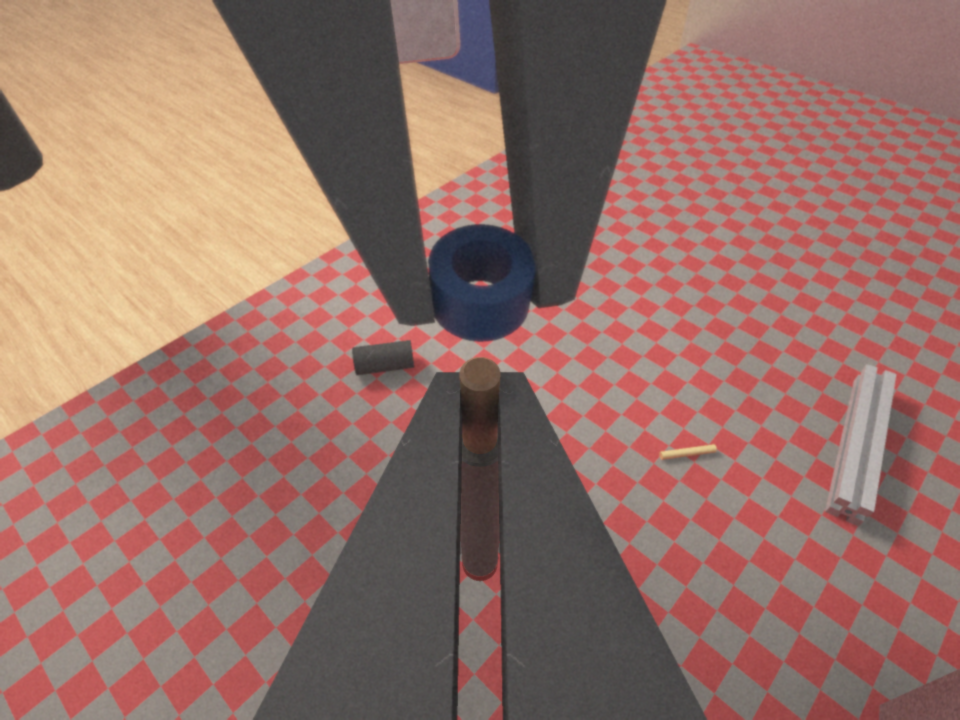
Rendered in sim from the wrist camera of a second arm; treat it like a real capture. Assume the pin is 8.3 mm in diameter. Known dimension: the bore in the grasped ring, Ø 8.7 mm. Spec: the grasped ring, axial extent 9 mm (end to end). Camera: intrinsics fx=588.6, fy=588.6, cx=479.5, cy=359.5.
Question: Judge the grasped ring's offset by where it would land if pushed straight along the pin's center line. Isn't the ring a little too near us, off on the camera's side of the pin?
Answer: Yes
